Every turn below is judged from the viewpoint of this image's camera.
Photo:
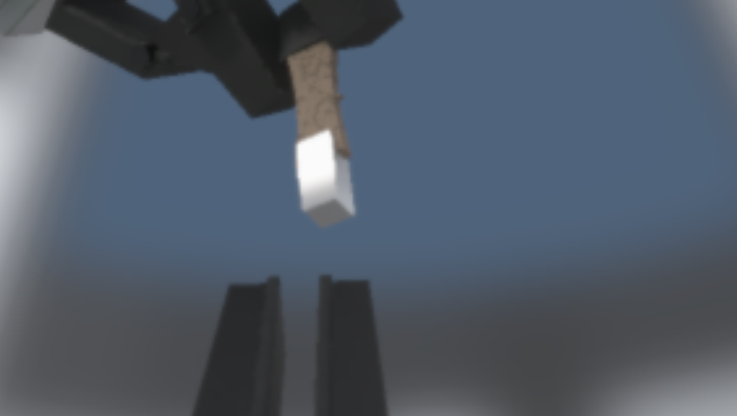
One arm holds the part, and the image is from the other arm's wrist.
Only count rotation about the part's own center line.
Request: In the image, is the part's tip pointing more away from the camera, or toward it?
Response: Toward
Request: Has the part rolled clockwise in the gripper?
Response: Yes
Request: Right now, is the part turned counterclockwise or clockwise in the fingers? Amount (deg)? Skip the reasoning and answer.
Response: 17° clockwise
